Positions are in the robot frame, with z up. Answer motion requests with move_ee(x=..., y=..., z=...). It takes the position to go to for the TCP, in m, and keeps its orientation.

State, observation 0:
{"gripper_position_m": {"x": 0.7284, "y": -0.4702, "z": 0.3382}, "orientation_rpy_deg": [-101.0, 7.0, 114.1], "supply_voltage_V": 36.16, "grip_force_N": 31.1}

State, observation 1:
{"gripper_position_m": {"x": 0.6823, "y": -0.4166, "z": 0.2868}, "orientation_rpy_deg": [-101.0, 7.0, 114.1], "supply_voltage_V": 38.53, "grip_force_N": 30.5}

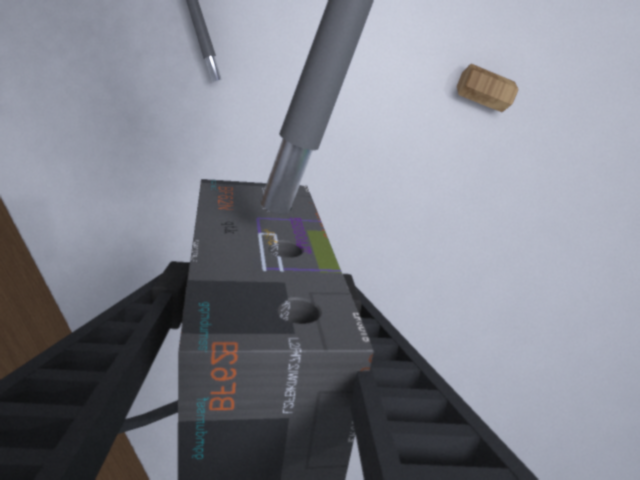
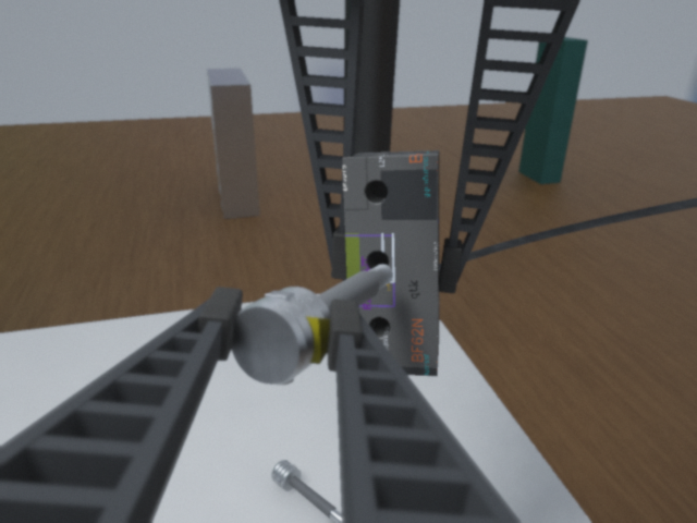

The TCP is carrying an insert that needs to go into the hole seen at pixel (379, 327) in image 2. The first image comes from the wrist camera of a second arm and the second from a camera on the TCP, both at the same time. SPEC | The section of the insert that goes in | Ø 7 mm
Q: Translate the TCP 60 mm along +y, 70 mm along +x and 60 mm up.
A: move_ee(x=0.7523, y=-0.3566, z=0.3468)
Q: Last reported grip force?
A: 30.5 N
